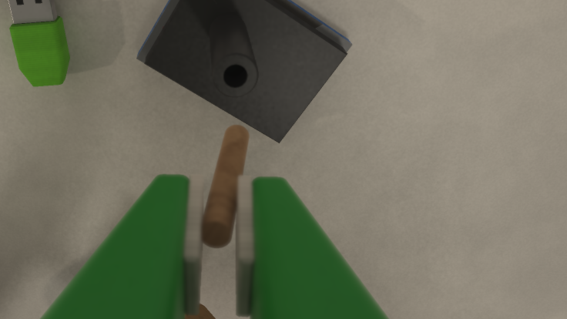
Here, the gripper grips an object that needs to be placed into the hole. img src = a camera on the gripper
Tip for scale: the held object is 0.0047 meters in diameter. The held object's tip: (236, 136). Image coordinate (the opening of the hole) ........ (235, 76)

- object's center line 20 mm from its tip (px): (225, 190)
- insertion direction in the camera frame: [-0.02, -0.50, 0.87]
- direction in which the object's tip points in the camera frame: [0.14, -0.51, 0.85]
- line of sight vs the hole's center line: 20°
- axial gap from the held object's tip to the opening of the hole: 27.7 mm
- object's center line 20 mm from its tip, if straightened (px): (244, 189)
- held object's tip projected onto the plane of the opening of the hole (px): (229, 84)
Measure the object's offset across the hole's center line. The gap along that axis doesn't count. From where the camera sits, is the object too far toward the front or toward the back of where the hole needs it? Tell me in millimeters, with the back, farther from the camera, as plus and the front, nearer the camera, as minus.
+1.8 mm
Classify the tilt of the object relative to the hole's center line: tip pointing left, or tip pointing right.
right
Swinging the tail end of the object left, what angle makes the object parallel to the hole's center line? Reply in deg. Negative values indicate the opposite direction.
-9
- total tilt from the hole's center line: 9°
